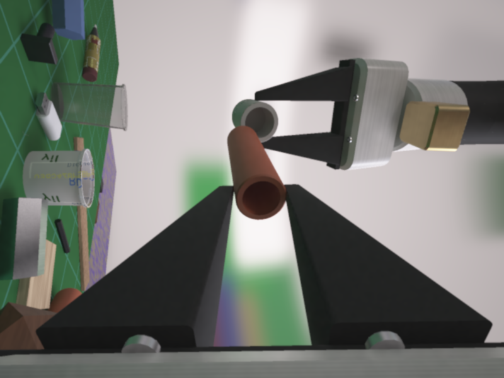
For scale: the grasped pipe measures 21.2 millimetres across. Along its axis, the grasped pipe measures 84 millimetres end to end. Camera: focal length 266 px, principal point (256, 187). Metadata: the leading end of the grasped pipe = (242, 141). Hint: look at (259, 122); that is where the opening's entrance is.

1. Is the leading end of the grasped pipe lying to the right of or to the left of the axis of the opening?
Left

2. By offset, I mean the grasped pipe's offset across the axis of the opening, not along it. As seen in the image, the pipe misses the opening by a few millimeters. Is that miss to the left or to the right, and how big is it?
To the left, 14 mm

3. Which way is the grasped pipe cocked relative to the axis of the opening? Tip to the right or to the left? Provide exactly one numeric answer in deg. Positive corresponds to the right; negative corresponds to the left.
7

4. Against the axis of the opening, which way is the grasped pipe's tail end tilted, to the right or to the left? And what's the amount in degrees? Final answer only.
Left, 7°

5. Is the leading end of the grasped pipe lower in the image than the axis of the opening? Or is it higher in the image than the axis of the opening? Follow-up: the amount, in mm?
Lower, 11 mm

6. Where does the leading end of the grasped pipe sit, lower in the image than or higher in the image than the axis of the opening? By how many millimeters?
Lower, 11 mm

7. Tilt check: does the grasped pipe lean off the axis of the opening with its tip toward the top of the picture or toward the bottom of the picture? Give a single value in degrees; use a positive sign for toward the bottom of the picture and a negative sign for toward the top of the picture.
-4

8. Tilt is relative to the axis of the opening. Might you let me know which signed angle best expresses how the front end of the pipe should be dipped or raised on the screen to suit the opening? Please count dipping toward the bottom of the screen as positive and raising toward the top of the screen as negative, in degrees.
+4°

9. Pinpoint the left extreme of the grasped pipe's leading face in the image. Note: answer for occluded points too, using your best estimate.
(227, 141)

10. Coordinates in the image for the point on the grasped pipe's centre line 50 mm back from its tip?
(251, 168)

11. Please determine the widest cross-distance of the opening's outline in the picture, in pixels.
31 px

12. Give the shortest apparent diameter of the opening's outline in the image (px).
29 px

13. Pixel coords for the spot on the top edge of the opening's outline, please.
(259, 107)

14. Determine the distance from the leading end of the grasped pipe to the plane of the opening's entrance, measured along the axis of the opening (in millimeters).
7 mm

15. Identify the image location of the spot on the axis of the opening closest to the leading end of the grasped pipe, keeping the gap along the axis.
(262, 124)

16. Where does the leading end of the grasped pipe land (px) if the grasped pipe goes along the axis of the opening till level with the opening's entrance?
(240, 139)

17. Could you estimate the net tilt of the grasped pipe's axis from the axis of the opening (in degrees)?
8°

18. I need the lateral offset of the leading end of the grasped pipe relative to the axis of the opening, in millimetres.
18 mm
